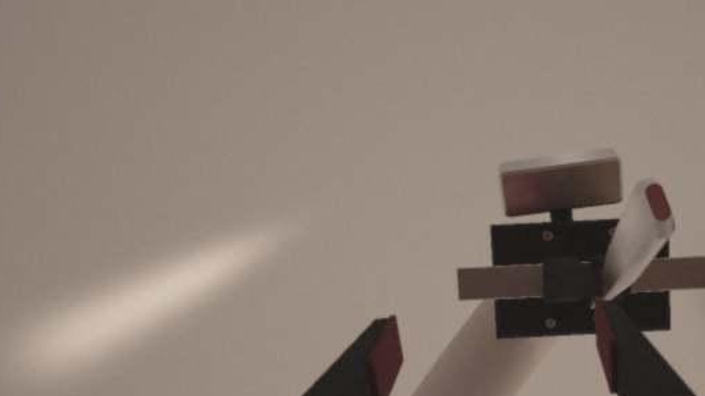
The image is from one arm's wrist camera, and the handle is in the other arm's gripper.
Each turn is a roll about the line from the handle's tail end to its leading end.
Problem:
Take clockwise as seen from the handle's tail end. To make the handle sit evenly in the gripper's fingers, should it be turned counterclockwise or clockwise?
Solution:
counterclockwise

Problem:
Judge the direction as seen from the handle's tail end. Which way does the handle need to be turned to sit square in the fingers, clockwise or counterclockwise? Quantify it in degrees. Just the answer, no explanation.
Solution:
16.0° counterclockwise

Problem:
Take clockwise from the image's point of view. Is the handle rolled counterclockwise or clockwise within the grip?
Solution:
counterclockwise

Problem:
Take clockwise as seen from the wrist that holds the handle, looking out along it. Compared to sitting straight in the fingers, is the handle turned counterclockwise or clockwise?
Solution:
clockwise
